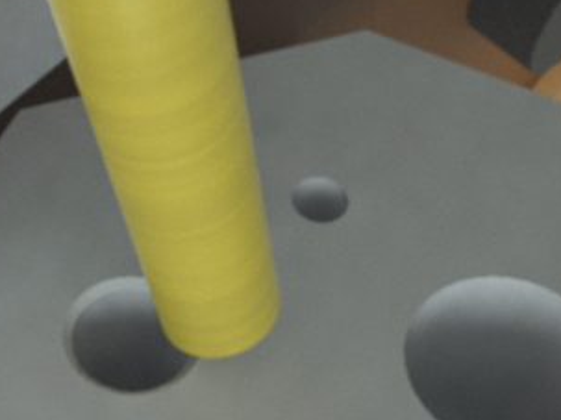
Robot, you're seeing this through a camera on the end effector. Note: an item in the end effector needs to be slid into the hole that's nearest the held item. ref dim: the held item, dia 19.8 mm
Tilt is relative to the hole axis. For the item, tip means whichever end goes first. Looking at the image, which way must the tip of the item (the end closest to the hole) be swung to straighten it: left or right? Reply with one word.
left
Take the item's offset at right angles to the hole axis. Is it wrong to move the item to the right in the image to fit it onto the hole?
Yes
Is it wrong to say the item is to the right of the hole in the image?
No
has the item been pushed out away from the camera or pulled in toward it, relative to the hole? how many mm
pushed out away from the camera, 5 mm
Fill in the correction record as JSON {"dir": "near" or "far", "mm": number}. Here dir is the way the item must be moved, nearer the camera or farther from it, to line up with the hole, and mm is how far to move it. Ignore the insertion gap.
{"dir": "near", "mm": 5}
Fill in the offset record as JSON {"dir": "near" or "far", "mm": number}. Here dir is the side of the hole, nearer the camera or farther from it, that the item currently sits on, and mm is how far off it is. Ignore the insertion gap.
{"dir": "far", "mm": 5}
